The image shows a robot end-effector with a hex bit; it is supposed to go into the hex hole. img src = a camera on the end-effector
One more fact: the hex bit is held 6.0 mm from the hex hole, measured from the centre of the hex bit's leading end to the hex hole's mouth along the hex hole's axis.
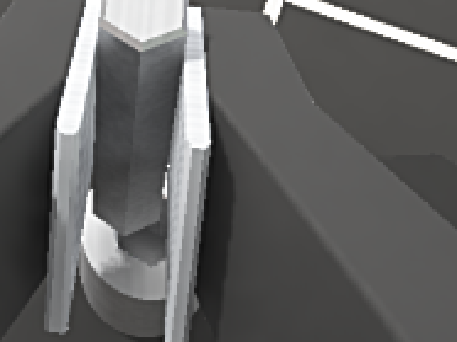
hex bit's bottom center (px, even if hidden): [126, 199]
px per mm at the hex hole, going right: 7.8
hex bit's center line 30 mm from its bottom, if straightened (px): [139, 58]
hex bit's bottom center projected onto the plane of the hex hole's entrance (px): [124, 221]

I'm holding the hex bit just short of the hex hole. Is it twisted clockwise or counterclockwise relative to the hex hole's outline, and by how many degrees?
Clockwise, 9 degrees.

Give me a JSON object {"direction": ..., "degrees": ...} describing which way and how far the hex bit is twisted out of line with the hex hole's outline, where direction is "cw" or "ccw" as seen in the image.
{"direction": "cw", "degrees": 9}
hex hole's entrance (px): [149, 225]

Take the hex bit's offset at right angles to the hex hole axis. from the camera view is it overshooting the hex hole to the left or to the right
to the left
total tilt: 0°
